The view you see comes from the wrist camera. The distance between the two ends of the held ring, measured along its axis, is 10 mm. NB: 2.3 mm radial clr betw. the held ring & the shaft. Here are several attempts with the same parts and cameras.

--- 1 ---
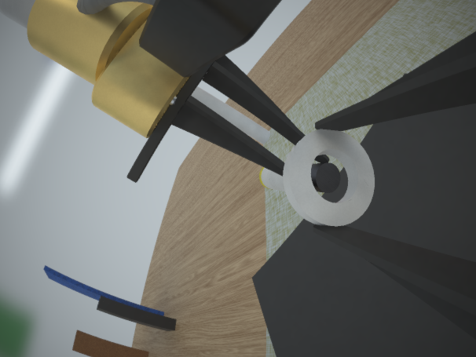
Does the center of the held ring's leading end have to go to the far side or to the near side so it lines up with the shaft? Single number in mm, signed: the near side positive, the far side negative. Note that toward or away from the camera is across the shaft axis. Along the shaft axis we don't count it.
-24.6

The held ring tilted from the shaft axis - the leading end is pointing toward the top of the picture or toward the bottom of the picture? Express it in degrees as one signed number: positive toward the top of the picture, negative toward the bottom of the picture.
-11
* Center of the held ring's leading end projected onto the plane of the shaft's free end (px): (296, 178)
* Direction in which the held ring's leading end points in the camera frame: [-0.09, 0.16, 0.98]

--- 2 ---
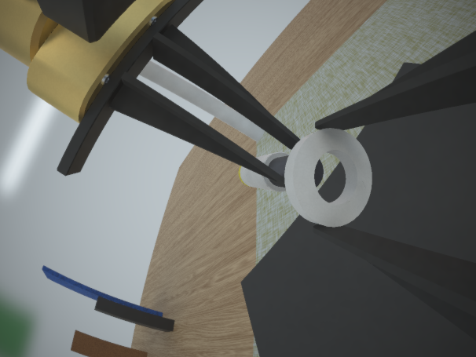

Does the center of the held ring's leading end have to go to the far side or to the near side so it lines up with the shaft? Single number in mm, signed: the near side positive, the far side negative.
3.8

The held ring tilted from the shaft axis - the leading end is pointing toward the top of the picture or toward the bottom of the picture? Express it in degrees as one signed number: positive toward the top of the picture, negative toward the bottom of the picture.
-3
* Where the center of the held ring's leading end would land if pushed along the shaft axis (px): (313, 177)
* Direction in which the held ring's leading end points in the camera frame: [-0.21, 0.01, 0.98]

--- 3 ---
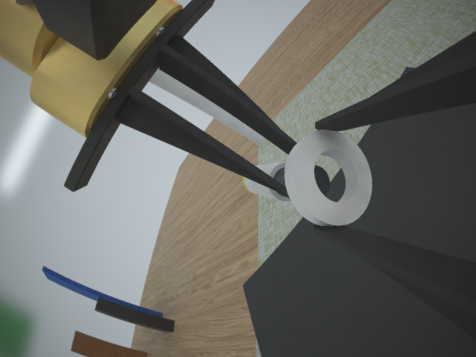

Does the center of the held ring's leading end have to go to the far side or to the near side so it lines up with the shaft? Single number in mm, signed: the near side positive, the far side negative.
-0.6

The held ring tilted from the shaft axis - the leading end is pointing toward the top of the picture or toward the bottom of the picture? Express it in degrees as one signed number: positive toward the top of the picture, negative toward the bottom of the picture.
-14
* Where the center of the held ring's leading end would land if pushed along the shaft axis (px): (313, 179)
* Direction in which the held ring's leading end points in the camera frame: [-0.22, 0.20, 0.95]

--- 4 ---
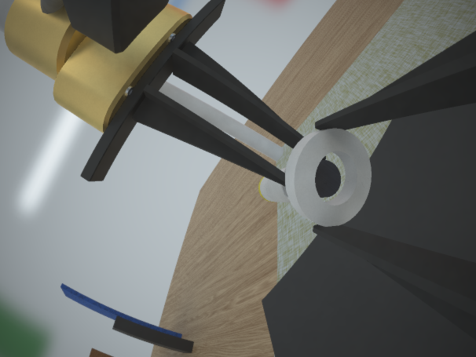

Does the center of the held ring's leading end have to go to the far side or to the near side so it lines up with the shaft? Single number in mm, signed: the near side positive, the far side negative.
-4.9

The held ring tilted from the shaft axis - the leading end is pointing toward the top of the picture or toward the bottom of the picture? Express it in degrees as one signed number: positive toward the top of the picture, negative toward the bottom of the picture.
11
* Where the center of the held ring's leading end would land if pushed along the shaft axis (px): (317, 178)
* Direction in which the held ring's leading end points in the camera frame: [-0.24, -0.11, 0.97]

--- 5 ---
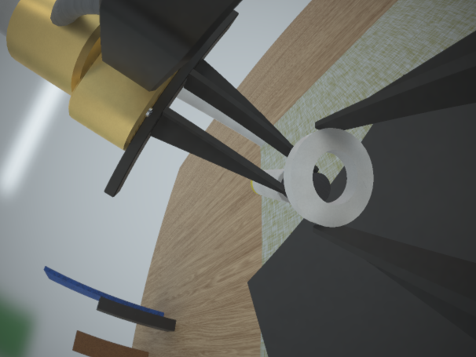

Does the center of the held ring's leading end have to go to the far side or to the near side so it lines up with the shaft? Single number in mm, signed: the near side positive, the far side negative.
-13.8

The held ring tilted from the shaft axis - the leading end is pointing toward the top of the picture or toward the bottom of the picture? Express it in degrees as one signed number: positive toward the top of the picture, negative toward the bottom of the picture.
-1
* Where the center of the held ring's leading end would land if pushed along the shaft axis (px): (299, 176)
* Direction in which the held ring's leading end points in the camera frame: [-0.14, -0.01, 0.99]

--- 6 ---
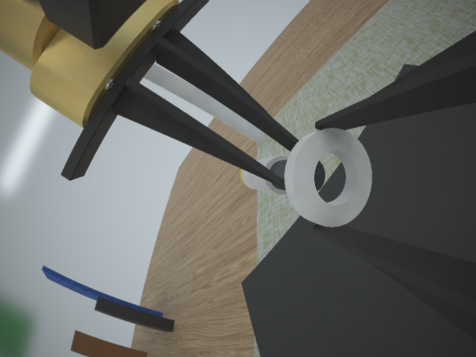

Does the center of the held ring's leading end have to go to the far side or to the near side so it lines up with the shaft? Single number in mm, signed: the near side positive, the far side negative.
1.9

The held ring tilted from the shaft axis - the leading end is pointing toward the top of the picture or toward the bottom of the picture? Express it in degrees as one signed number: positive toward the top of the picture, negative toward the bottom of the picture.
0
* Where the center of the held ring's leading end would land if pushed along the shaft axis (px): (312, 177)
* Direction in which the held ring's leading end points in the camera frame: [-0.21, -0.04, 0.98]

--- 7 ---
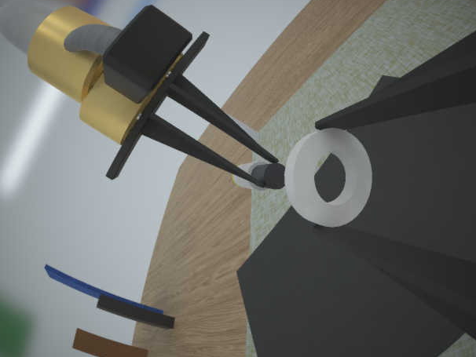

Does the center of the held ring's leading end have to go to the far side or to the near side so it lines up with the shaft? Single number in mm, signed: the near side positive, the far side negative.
0.0

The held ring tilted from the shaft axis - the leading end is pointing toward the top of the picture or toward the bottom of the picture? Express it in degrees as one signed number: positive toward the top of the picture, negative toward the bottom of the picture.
0
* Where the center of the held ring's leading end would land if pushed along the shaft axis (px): (276, 176)
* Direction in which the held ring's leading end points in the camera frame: [-0.21, -0.03, 0.98]

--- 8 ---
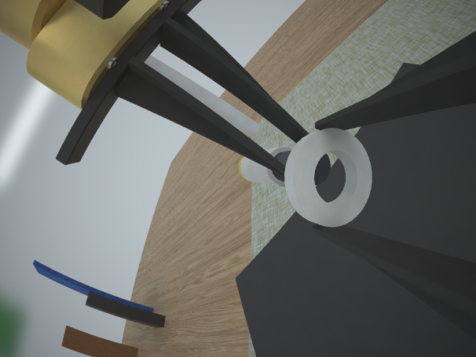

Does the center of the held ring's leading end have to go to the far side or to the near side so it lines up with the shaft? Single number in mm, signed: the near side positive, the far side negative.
0.2

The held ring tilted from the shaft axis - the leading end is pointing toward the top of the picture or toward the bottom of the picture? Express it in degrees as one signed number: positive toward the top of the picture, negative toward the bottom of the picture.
-1
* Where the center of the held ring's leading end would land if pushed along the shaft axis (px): (315, 176)
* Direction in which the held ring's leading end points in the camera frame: [-0.21, -0.03, 0.98]
